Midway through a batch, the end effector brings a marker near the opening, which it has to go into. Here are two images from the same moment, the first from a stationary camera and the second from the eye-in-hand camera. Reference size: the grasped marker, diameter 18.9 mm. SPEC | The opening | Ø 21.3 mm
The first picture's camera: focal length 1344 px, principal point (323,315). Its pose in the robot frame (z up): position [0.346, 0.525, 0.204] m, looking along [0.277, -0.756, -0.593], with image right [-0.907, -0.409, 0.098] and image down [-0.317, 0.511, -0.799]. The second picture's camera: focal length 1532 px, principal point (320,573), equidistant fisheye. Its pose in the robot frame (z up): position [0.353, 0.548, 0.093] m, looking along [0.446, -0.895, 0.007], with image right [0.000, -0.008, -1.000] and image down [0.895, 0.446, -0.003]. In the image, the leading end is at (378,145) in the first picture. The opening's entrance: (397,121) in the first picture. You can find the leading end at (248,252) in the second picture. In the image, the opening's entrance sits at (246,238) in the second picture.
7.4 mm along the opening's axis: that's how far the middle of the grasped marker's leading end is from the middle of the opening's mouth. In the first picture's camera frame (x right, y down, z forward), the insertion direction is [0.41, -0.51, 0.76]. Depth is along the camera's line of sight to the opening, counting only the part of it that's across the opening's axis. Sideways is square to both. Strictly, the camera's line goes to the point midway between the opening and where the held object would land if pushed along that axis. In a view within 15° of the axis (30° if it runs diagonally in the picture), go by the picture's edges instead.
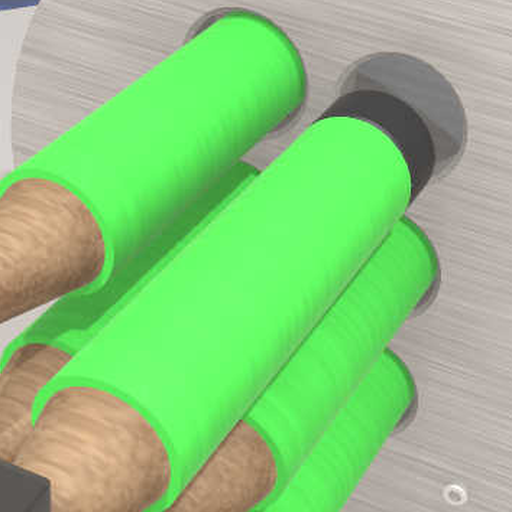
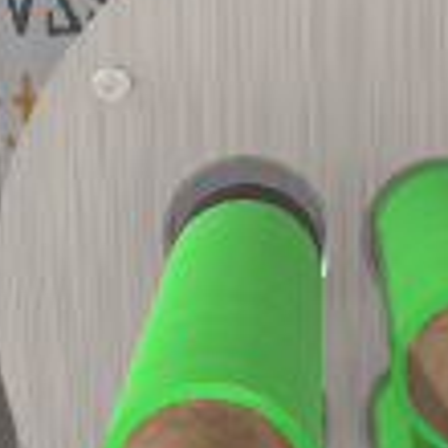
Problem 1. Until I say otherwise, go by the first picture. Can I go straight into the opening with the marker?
Yes. It's lined up and straight, so push it straight in.
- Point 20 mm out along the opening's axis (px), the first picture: (346,177)
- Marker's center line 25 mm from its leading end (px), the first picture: (310,221)
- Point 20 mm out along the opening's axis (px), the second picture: (238,277)
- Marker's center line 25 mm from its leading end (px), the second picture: (239,306)
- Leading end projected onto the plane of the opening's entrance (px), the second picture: (251,238)
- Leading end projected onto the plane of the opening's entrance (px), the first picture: (396,125)
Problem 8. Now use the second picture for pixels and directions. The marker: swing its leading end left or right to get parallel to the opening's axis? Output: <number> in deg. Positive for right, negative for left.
0
